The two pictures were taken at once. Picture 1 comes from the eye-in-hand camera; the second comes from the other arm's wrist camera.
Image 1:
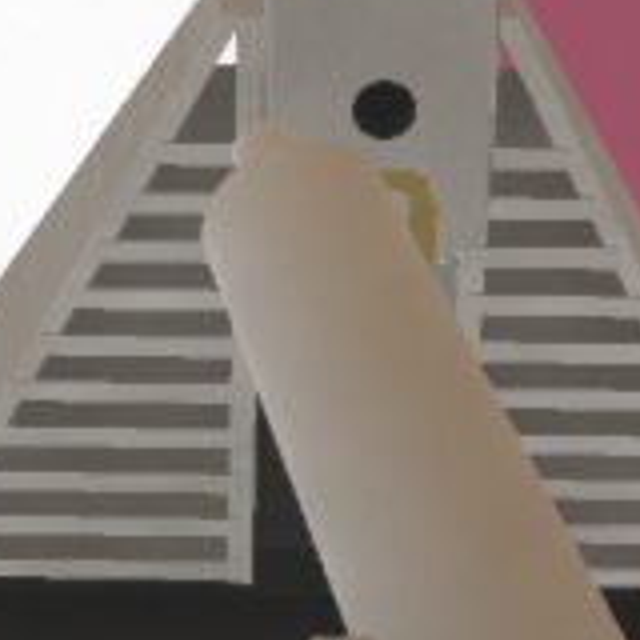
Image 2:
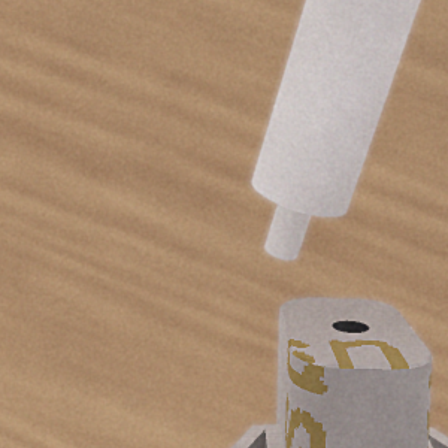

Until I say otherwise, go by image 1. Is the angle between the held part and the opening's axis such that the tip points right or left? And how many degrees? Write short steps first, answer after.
Tip at x=262, y=145
30 mm back along its center line: x=440, y=541
If it were straight, that would be at x=275, y=442
The difference has a component of 151.3 px right
At about 23.19 px/mm, that's 151.3 / 23.19 = 6.5 mm
Its back end leans asin(6.5 / 30) = 13° that way, so its tip points left
Answer: left, 13 degrees
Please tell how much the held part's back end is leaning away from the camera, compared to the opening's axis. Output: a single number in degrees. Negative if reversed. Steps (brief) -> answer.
Tip at x=262, y=145
30 mm back along its center line: x=440, y=541
If it were straight, that would be at x=275, y=442
The difference has a component of 135.3 px away from the camera
At about 20.07 px/mm, that's 135.3 / 20.07 = 6.7 mm
Its back end leans asin(6.7 / 30) = 13° that way, so its tip points toward the camera
Answer: 13
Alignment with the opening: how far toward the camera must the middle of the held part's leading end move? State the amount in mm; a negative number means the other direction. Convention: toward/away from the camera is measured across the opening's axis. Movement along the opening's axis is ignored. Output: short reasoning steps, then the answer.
Image 1: tip at x=262, y=145, opening at x=384, y=110
Image 2: tip at x=280, y=252, opening at x=350, y=326
Let g be the gap along the axis, d the offset away from image 1's camera, and s the offset to the right in image 1
s ≈ -7.3 mm
In image 1 it looks 0.7 mm out along the axis: 0.41 g + 0.91 d + 0.07 s = 0.7
In image 2 it looks 7.2 mm out along the axis: 0.95 g - 0.31 d + 0.1 s = 7.2
Solving: g = 7.7 mm, d = -2.1 mm
Answer: -2.1
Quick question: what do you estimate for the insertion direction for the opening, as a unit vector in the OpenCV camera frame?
[0.01, -0.29, 0.96]
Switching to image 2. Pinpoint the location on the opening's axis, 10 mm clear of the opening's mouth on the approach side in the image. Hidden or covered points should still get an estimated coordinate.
x=353, y=234
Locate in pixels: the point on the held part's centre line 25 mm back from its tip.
x=354, y=24
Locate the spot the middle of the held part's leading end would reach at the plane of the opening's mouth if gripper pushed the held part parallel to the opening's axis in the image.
x=278, y=322
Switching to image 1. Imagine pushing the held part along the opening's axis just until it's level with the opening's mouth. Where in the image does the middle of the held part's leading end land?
x=260, y=92
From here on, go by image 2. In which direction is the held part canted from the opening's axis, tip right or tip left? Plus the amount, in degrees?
left, 16 degrees
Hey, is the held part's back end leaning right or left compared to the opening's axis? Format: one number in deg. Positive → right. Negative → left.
16
